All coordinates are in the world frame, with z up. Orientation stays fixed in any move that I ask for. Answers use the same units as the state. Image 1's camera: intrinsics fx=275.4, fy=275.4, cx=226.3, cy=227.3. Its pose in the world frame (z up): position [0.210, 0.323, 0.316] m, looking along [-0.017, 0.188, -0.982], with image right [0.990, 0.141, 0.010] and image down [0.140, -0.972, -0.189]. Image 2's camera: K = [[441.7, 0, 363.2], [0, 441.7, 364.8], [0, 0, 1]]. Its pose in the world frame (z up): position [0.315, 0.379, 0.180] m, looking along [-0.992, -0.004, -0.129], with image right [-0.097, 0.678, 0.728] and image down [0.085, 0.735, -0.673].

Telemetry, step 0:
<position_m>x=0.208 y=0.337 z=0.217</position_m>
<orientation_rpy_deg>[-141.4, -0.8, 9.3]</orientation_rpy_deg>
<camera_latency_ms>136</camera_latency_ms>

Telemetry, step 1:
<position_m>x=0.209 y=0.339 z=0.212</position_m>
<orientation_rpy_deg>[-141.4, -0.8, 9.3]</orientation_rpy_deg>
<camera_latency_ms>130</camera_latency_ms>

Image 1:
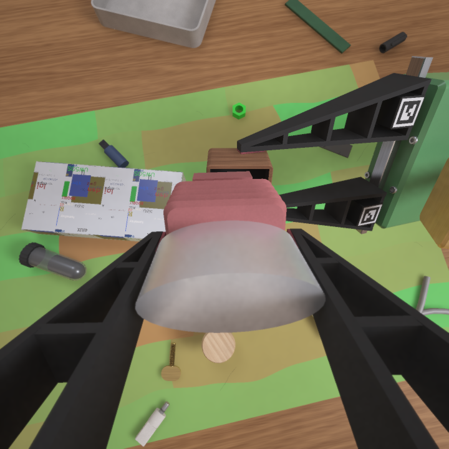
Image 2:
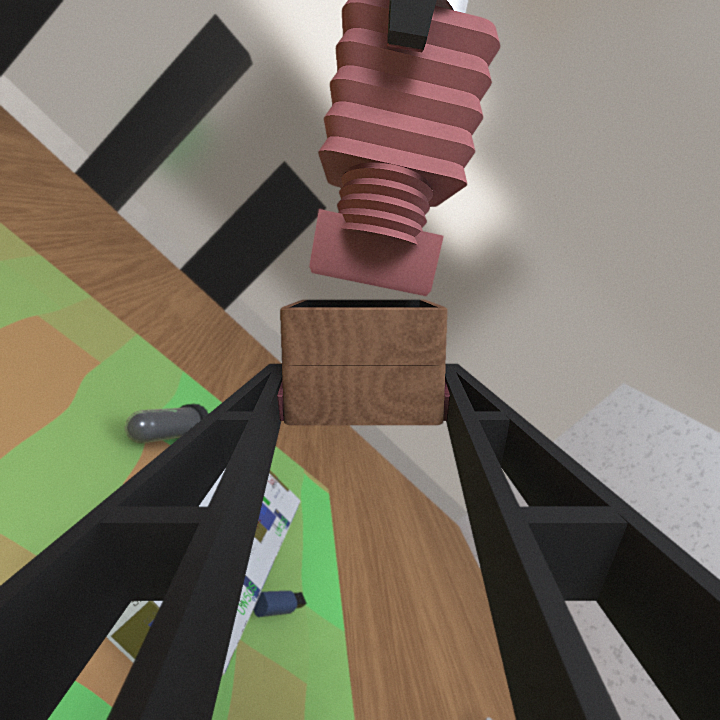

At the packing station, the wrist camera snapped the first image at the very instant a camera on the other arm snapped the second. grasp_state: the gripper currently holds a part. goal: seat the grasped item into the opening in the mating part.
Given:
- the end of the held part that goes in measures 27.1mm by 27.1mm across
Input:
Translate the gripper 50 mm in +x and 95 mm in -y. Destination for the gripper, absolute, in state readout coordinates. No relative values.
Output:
x=0.259 y=0.244 z=0.212
